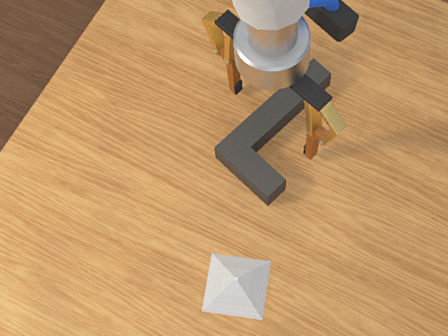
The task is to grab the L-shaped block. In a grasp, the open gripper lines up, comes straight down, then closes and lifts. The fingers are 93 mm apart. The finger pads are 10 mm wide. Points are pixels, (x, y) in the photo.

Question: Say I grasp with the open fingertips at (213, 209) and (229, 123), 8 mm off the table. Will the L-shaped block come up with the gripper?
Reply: No
